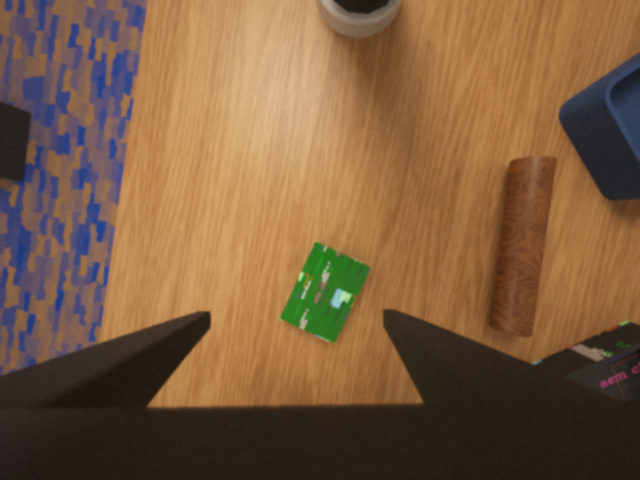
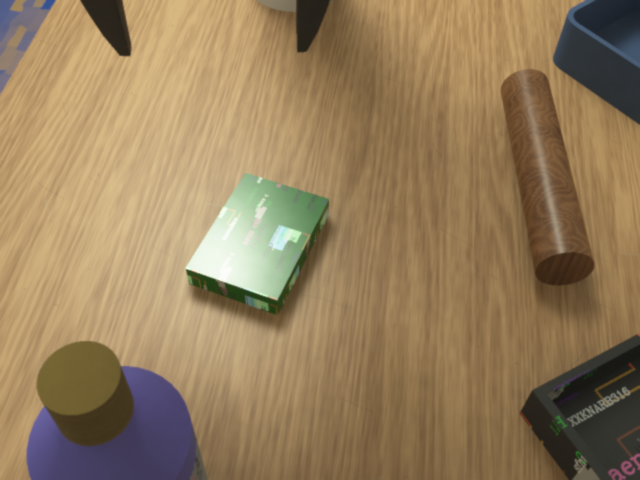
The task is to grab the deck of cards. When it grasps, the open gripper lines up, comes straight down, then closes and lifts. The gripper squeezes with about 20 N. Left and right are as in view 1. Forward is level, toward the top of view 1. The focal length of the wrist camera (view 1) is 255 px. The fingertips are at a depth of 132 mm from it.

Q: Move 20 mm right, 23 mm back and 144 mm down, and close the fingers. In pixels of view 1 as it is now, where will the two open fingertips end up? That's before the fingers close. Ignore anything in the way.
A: (284, 289) and (366, 289)

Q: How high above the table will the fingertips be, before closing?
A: 4 mm

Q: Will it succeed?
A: Yes

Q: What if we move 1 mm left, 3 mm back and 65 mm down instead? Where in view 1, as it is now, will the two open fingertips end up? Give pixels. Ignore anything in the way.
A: (244, 290) and (359, 289)

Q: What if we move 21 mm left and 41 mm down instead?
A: (204, 296) and (336, 295)
